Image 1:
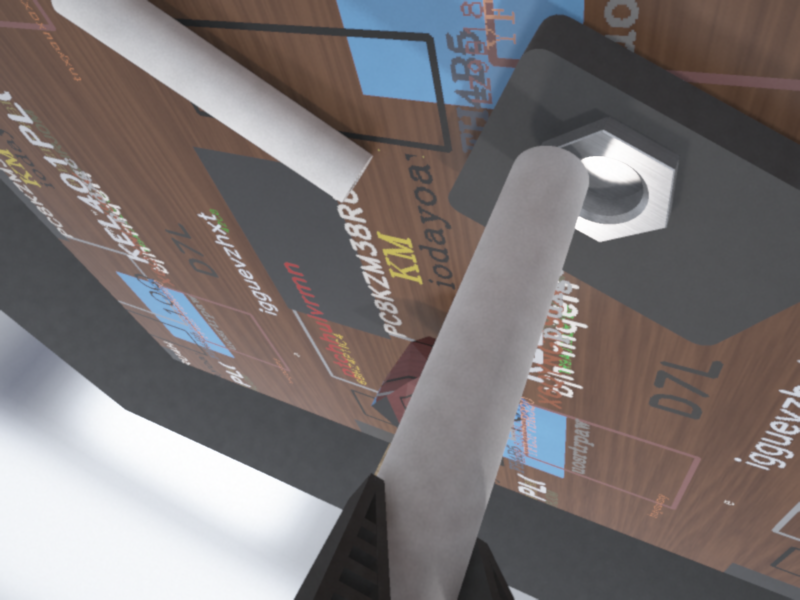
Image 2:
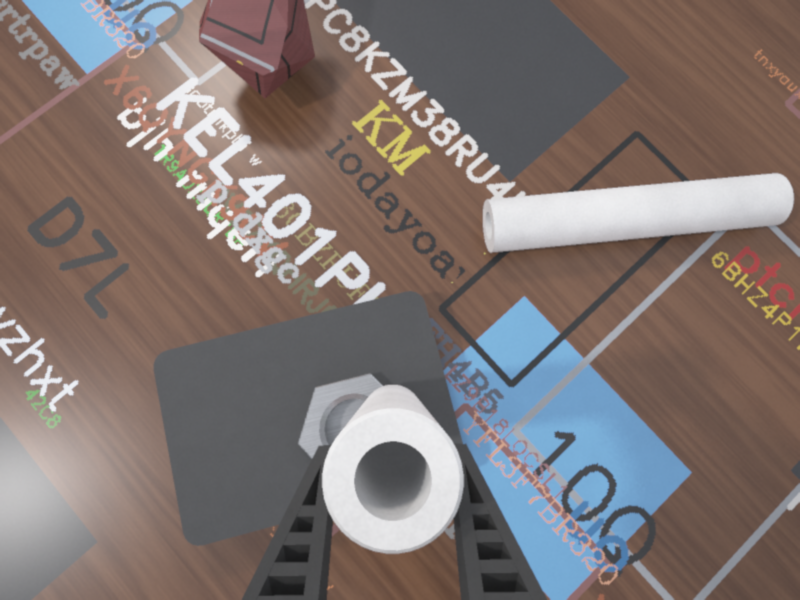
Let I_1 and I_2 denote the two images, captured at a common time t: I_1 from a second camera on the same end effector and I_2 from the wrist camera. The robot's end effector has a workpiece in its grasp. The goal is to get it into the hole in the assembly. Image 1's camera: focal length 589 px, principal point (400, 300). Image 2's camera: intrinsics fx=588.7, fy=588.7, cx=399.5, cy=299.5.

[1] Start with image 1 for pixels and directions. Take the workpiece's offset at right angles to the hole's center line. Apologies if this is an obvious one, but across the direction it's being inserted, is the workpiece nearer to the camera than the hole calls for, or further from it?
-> nearer

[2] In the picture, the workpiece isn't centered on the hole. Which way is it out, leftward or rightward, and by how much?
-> Leftward, 16.1 mm

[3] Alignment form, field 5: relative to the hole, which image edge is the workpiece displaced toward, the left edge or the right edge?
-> Left edge

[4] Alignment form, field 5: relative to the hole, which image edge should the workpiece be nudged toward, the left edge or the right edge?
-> Right edge

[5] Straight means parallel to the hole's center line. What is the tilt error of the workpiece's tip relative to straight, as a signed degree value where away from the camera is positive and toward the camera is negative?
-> +3°

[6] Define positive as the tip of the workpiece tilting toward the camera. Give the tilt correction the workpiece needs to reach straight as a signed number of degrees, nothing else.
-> 3

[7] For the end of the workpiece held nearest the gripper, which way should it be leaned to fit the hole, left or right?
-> left

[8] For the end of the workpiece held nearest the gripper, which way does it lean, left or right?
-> right
